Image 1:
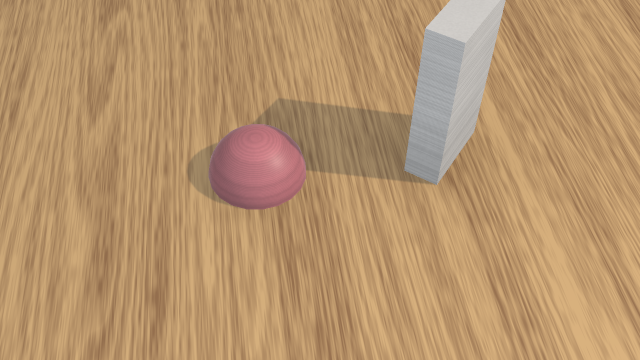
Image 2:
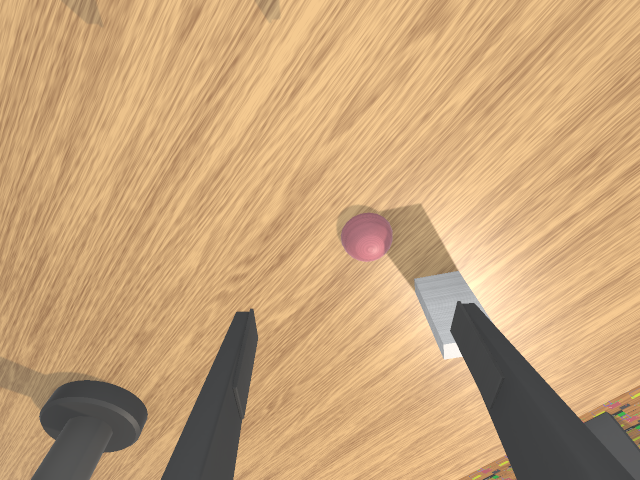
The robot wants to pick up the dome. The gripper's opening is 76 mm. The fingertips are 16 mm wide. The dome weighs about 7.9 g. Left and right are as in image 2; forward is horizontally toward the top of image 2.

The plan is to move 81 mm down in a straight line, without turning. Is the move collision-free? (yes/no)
yes
